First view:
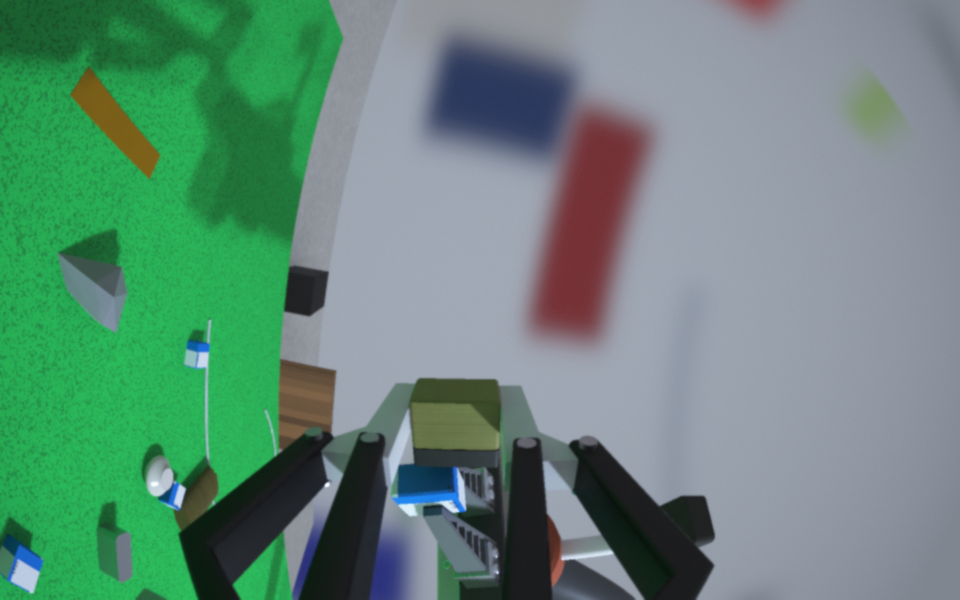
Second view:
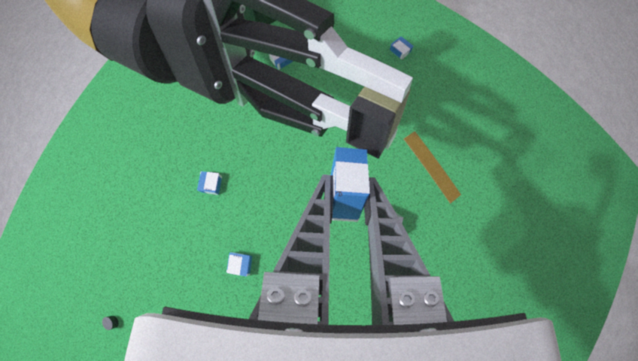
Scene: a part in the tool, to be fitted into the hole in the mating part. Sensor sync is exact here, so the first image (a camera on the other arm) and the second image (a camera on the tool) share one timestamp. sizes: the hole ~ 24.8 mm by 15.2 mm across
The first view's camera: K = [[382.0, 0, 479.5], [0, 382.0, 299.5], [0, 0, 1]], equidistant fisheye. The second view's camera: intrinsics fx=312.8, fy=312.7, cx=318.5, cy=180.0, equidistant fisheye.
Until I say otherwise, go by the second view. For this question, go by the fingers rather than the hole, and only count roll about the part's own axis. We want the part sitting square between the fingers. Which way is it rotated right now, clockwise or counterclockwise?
Right now it's rotated clockwise, by 2.6°.
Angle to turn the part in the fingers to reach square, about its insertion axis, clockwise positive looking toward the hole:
-2.6°
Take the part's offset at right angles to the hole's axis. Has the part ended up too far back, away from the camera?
Yes
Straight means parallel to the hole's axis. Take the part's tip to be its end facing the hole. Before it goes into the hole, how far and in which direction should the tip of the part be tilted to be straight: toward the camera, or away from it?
16.5° toward the camera
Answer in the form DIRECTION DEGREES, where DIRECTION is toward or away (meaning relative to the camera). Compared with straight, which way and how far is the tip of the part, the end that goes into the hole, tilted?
away 16.5
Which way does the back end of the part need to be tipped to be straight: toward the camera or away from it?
The back end needs to be tipped away from the camera.
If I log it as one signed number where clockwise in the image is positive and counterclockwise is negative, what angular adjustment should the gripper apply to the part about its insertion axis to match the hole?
-2.6°
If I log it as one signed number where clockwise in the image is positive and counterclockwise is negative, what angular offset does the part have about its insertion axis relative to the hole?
2.6°
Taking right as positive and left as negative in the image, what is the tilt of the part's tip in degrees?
-26.1°
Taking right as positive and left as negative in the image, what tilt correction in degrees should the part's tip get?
26.1°
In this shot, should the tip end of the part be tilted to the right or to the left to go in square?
It should be tilted to the right.
